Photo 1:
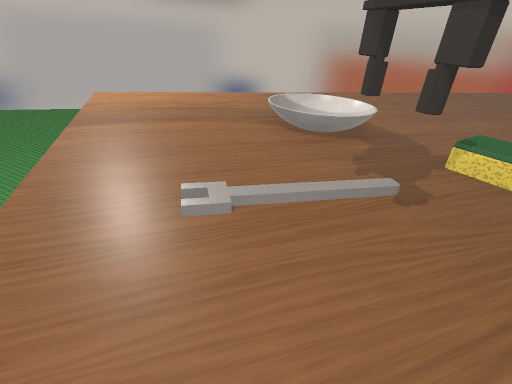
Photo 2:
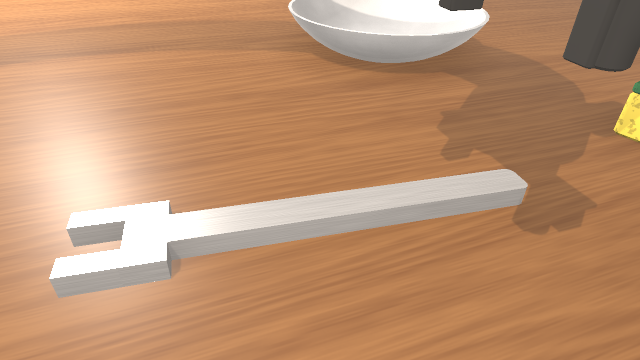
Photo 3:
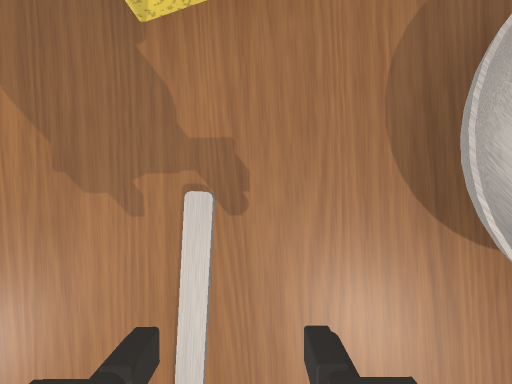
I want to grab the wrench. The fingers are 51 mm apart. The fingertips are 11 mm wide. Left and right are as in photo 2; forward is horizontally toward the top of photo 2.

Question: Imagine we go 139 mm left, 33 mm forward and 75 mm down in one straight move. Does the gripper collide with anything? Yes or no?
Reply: No
